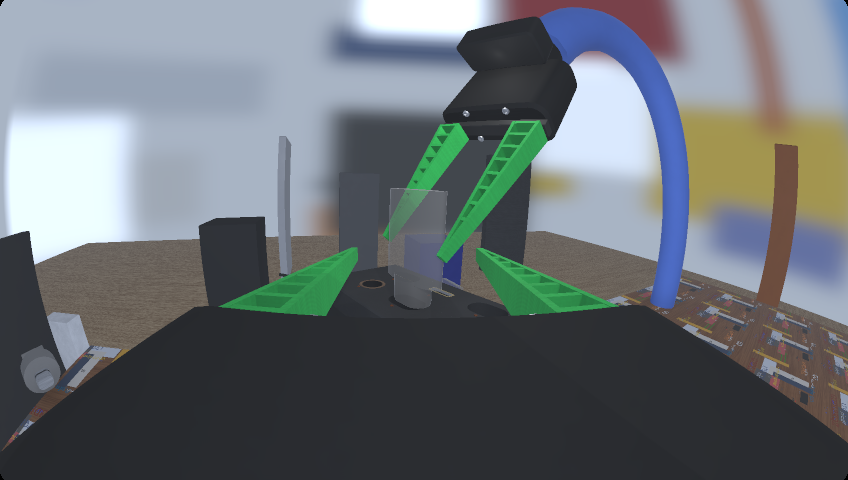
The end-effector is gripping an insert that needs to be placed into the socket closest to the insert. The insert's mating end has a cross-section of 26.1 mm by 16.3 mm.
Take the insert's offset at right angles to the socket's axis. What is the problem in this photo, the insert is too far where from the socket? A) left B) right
B
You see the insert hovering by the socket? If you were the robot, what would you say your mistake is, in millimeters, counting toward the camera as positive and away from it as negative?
+4 mm
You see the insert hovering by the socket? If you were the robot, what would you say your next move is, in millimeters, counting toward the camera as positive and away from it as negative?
-4 mm
